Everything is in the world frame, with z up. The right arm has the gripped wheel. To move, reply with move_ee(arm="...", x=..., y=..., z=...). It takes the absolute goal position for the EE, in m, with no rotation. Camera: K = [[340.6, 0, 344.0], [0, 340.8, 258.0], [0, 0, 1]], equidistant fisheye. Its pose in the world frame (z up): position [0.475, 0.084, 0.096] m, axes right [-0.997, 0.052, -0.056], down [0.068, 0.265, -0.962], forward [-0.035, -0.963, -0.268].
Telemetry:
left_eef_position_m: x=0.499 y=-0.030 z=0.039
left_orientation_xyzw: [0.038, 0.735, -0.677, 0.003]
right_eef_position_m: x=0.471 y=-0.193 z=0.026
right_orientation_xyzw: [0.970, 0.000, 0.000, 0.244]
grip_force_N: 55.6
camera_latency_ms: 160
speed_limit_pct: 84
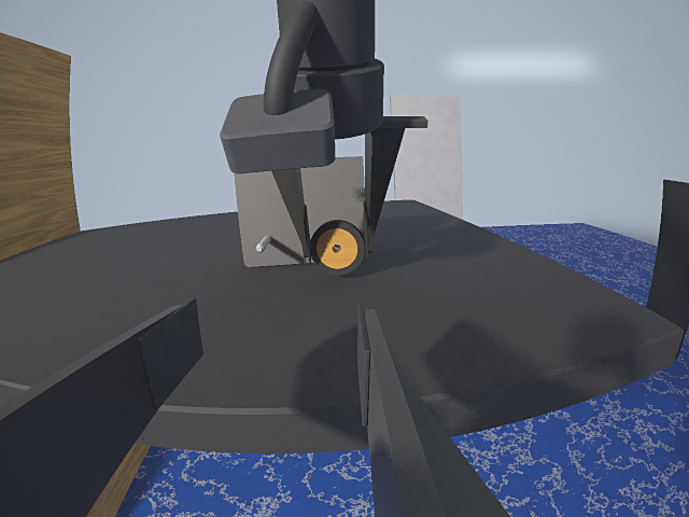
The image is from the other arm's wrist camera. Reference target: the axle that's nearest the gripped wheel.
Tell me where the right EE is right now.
x=0.471 y=-0.193 z=0.026
